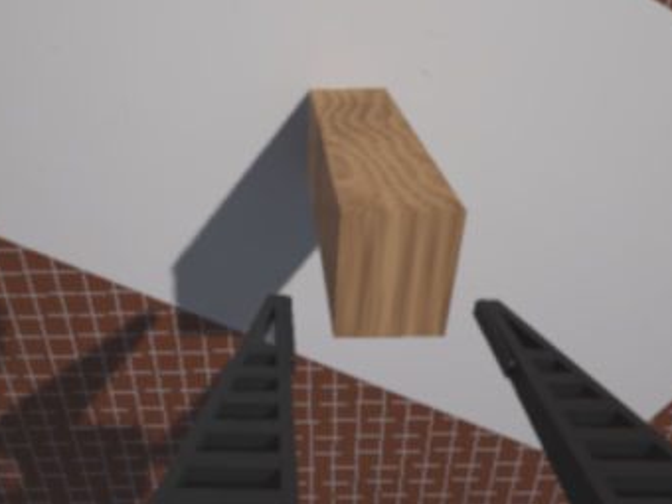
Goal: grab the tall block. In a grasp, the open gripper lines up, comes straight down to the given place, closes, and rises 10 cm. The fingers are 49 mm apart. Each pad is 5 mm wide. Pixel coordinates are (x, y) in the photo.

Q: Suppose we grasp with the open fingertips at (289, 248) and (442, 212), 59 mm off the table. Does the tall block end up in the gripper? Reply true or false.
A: true
